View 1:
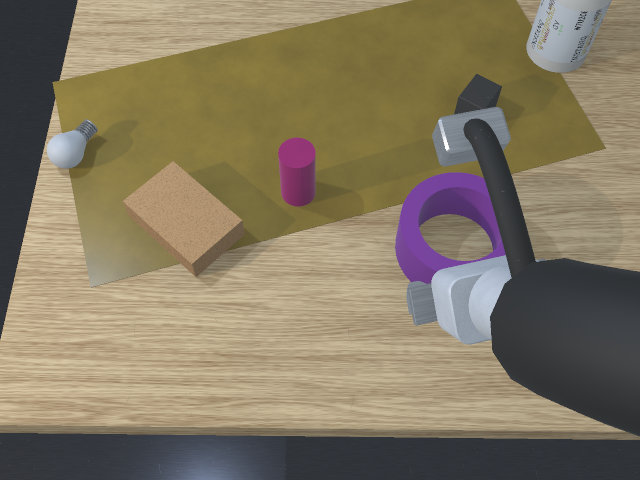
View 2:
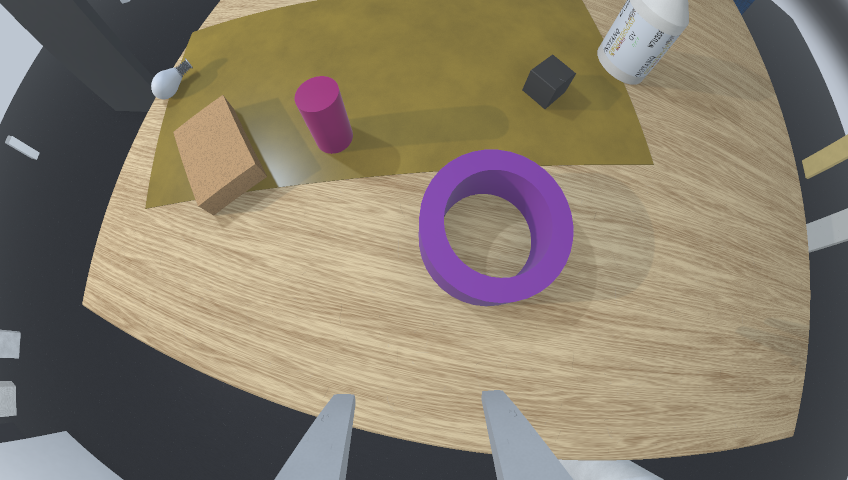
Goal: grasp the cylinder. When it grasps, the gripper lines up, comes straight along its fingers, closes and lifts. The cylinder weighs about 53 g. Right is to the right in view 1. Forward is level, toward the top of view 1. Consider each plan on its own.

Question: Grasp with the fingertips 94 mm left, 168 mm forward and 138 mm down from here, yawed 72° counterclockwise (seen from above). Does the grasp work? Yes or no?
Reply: No

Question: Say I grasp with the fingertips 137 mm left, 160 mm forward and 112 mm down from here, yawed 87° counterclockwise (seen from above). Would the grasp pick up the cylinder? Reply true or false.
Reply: true
